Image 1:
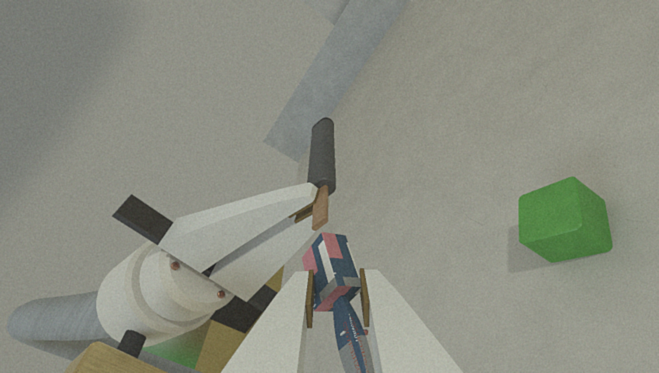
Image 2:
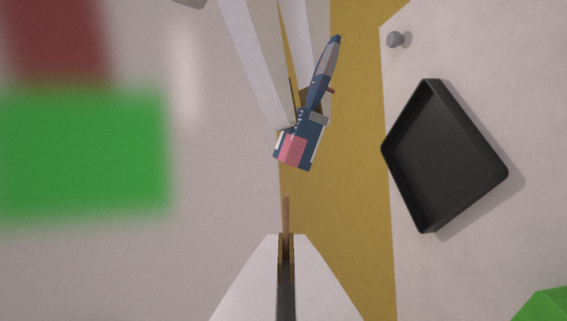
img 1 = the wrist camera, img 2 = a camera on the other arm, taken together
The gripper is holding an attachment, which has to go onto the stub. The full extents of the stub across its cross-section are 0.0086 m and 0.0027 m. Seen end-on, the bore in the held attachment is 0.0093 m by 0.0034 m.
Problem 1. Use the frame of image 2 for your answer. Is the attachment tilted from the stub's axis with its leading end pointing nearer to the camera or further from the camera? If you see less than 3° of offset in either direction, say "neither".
neither

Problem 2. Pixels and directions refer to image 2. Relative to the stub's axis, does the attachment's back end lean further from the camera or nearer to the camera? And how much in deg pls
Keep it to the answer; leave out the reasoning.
further, 1°

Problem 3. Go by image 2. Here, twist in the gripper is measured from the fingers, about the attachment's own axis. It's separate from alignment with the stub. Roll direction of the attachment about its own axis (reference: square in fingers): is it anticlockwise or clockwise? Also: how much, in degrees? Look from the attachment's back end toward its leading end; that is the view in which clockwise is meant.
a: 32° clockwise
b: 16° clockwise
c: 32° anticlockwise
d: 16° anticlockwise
a

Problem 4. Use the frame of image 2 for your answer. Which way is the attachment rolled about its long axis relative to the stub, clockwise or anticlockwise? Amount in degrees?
anticlockwise, 19°

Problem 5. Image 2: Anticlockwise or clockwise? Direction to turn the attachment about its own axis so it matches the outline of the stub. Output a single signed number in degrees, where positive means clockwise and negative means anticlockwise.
+19

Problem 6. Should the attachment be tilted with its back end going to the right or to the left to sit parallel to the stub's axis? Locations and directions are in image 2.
left

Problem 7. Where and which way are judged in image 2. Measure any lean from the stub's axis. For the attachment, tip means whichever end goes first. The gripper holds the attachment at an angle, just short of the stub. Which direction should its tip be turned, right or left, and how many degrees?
Right, 20 degrees
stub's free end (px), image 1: x=319, y=224
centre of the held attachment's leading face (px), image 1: x=323, y=246
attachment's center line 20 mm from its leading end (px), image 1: x=336, y=292
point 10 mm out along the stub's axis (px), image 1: x=319, y=240
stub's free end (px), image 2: x=285, y=194
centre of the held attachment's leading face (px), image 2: x=289, y=163
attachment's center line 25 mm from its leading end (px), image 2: x=310, y=106
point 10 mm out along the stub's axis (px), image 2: x=285, y=170
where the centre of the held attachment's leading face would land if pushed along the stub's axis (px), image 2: x=289, y=194
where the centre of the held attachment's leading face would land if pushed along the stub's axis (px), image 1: x=323, y=226
